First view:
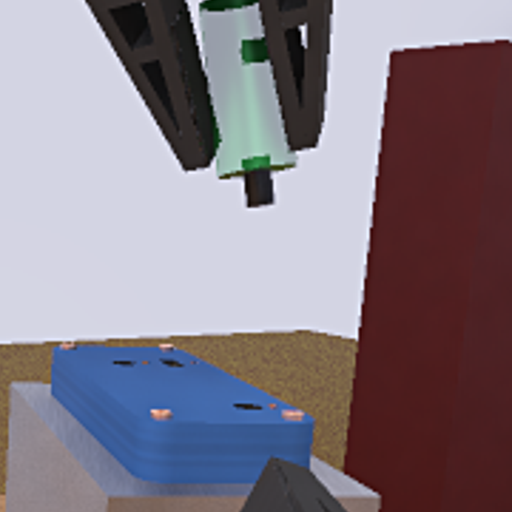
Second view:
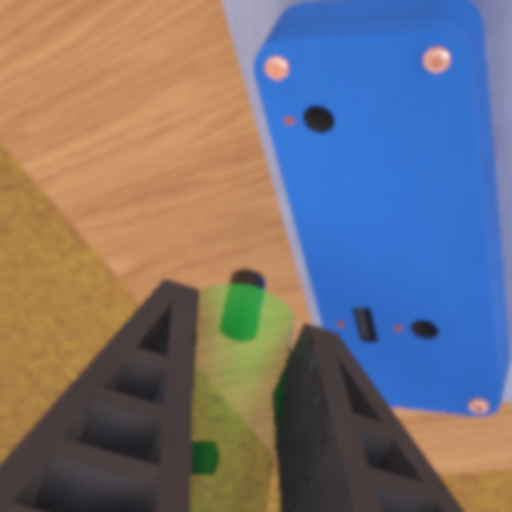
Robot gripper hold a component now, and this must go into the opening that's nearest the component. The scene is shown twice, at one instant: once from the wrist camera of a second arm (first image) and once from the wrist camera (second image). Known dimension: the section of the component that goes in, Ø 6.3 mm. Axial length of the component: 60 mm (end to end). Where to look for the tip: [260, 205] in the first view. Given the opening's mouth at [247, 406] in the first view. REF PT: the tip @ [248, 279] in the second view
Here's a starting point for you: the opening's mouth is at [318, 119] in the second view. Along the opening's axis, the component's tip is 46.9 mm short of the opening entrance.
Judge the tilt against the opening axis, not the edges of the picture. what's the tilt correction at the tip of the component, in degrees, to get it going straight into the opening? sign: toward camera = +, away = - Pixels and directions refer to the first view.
-5°
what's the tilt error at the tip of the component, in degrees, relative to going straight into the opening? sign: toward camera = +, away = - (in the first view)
+5°
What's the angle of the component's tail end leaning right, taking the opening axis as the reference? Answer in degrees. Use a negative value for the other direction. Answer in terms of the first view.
-11
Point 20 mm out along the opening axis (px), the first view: [255, 323]
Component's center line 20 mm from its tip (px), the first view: [251, 117]
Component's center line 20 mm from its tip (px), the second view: [229, 377]
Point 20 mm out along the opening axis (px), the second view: [288, 181]
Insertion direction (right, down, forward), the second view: [0.36, -0.73, 0.59]
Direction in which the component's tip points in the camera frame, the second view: [0.18, -0.83, 0.54]
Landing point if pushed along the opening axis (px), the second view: [325, 119]
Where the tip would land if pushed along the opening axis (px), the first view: [242, 406]
